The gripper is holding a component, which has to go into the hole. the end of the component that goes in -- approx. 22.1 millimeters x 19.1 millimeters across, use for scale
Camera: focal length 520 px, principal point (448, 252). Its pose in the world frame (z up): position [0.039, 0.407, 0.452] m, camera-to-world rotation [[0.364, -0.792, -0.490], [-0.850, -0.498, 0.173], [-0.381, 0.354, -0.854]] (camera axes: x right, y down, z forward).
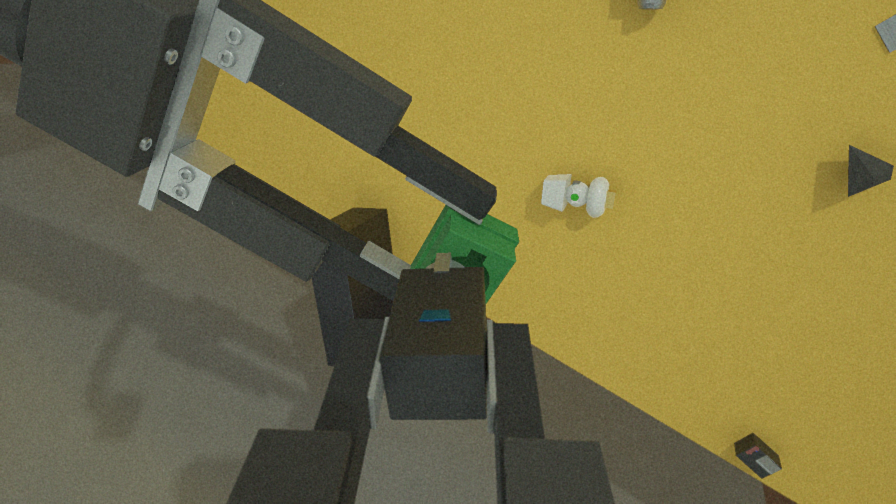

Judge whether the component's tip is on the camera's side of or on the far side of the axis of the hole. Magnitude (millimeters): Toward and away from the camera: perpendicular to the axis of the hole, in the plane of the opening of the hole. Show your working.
Tip at (447, 278), hole at (461, 280)
Gap along the axis ≈ 3.1 mm
Pushed straight in, it lands at (447, 273)
Its miss has a component of 5.8 px towards the camera
Scale that way ≈ 2.29 px/mm
Offset = 5.8 / 2.29 = 2.5 mm
Answer: 2.5 mm to the camera's side

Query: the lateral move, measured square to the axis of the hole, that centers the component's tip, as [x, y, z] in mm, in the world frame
[-0.7, -5.4, -2.1]

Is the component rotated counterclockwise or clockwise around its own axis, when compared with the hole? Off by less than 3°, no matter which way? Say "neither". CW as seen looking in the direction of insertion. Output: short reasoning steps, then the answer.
Across its tip, its midline runs from (425, 278) to (468, 277)
Matched to the hole, that would run from (427, 269) to (466, 287)
So it's rolled about 32° counterclockwise
Answer: counterclockwise

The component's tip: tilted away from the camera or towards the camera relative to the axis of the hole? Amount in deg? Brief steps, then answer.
Tip at (447, 278)
50 mm back along its center line: (435, 378)
If it were straight, that would be at (439, 379)
The difference has a component of 0.2 px towards the camera
At about 2.66 px/mm, that's 0.2 / 2.66 = 0.1 mm
Its tail end leans asin(0.1 / 50) = 0° that way
Answer: 0°

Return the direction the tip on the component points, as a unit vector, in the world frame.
[0.01, 0.35, -0.94]

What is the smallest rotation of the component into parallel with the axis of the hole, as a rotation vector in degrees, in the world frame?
[1, 0, 0]

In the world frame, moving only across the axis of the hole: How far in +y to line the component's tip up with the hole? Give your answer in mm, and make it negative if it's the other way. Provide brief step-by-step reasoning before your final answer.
Move right ≈ 5.3 mm, along [0.33, -0.88, -0.35]
Move away from the camera ≈ 2.5 mm, along [-0.94, -0.31, -0.12]
y: 5.3 × -0.88 + 2.5 × -0.31 = -5.4 mm
Answer: -5.4

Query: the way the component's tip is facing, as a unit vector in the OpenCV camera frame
[0.06, -0.51, 0.86]

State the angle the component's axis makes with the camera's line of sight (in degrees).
34

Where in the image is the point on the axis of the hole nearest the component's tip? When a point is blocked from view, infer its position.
(461, 284)

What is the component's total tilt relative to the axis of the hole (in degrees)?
1
